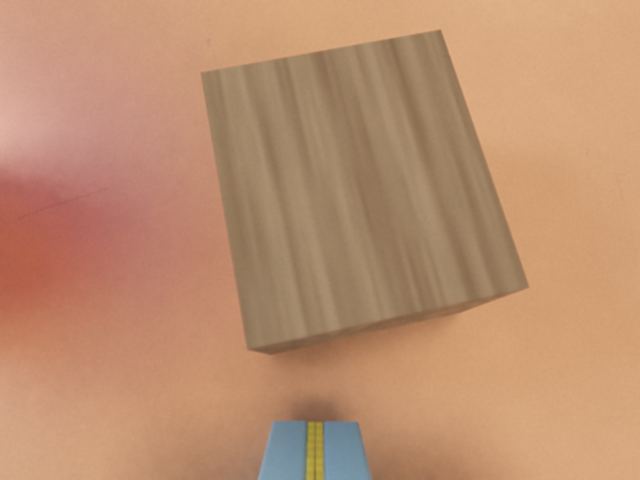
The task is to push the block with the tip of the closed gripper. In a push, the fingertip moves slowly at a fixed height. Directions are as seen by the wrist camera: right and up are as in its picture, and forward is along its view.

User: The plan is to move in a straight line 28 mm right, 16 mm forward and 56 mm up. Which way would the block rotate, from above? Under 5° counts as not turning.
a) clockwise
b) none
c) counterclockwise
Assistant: c

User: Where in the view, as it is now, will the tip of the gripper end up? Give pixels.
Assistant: (423, 216)

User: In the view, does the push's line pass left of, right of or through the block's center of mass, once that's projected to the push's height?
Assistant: Right of it

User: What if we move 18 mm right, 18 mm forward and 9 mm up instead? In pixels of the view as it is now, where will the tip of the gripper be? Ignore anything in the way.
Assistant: (384, 398)
